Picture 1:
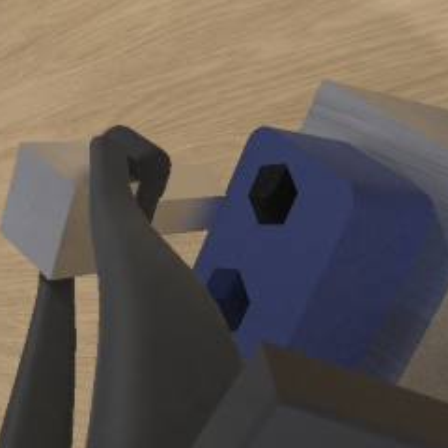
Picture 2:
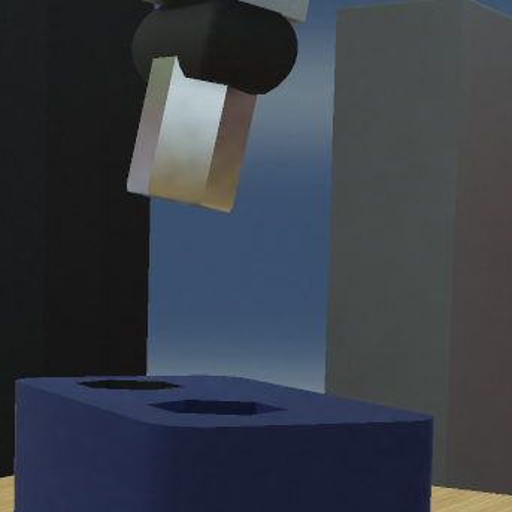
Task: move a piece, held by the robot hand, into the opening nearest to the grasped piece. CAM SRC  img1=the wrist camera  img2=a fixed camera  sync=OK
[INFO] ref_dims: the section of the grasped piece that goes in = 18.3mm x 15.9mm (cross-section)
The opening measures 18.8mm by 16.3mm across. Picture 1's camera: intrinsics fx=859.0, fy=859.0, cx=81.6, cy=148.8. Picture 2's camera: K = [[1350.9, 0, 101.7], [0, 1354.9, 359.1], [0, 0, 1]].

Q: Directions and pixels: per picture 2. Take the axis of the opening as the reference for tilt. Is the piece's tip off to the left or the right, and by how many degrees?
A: The left, 11°
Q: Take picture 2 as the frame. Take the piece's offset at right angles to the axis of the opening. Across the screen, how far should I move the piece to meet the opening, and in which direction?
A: 7.6 mm to the left
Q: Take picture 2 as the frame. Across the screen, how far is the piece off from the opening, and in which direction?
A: 7.6 mm to the right
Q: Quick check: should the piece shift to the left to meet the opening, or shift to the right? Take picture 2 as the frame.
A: It should shift to the left.
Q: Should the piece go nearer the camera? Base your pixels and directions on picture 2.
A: Yes
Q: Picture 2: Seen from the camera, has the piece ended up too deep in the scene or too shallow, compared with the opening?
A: Too deep
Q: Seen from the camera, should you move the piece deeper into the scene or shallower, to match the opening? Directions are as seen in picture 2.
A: Shallower
